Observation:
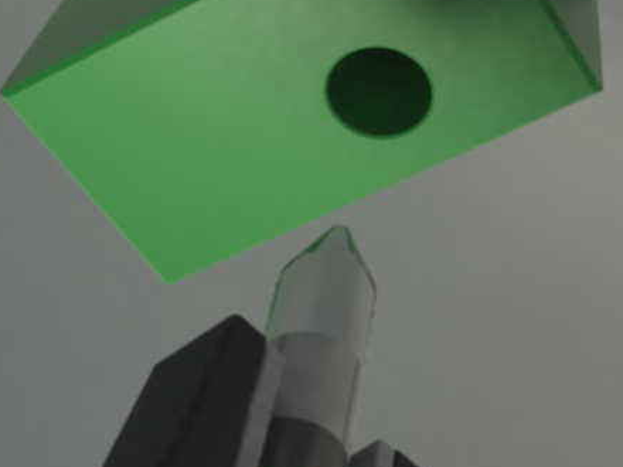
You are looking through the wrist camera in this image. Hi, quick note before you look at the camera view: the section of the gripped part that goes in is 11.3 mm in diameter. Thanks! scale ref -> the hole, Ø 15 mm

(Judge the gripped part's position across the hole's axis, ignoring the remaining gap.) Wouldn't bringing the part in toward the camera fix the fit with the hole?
No

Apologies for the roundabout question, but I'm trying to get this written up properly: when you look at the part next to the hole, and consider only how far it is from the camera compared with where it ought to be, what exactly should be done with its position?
Move it farther from the camera

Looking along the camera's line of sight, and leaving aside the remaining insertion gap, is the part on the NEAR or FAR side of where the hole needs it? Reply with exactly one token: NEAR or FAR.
NEAR

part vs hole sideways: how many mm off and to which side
1.1 mm, left

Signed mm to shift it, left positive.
-1.1 mm

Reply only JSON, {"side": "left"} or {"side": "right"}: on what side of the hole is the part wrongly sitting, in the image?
{"side": "left"}
